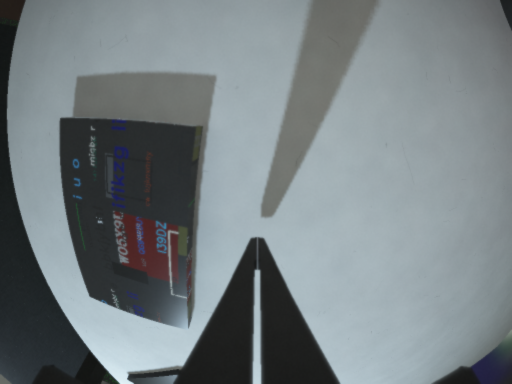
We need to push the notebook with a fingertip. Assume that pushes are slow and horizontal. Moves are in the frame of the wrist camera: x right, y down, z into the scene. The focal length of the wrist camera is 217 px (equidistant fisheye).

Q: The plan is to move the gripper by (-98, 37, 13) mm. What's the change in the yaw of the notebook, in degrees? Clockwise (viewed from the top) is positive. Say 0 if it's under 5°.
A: 31
